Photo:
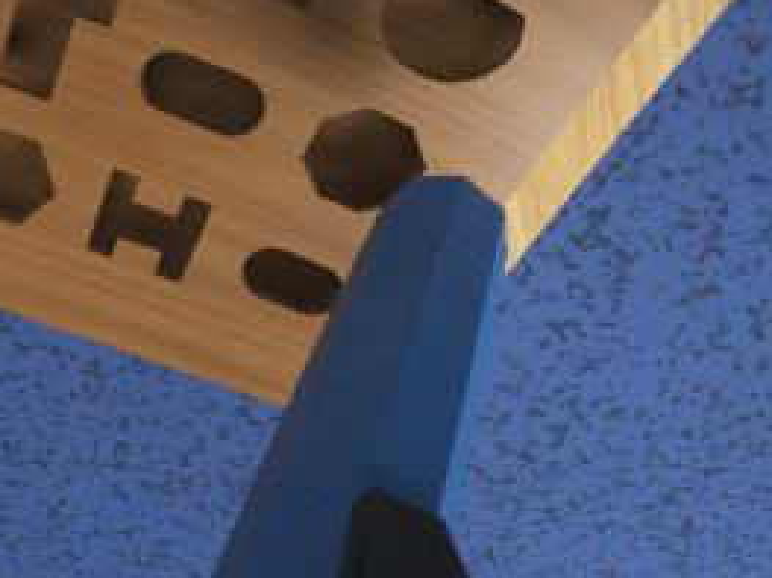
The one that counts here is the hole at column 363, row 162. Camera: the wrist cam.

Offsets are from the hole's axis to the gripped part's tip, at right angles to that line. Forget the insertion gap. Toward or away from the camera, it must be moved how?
Away from the camera

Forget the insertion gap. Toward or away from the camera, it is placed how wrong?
Too much toward the camera

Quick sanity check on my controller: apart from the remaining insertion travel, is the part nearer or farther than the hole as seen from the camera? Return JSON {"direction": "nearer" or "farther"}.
{"direction": "nearer"}

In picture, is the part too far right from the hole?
Yes

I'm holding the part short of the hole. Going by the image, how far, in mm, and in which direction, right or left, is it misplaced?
15.8 mm, right

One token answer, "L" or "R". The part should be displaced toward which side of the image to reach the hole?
L

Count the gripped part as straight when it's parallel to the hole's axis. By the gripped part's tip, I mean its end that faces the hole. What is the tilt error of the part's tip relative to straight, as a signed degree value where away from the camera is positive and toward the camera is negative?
+5°

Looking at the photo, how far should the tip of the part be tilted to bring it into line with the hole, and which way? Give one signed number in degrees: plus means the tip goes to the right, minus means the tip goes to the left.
-12°

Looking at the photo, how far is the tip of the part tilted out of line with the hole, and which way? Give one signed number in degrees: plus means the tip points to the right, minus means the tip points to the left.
12°

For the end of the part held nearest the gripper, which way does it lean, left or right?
left
